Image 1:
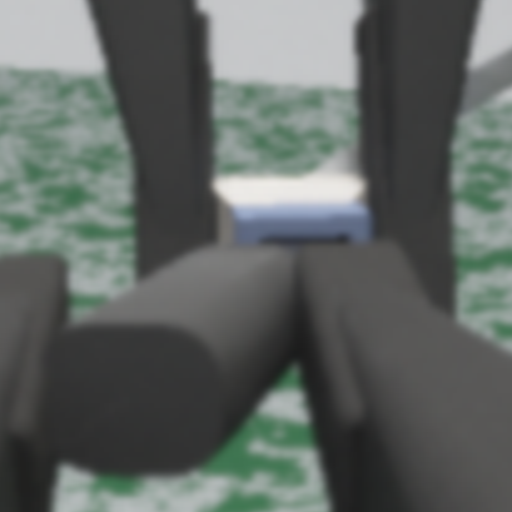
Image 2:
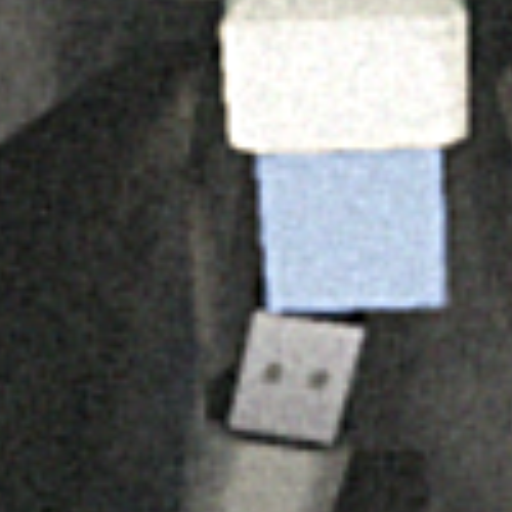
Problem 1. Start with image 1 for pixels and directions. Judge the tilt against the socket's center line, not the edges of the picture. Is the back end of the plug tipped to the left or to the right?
left

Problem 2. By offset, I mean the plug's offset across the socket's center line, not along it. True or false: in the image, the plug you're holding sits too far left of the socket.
True

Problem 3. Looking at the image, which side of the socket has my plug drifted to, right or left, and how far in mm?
Left, 3 mm

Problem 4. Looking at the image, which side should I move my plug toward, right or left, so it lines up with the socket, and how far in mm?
Right, 3 mm
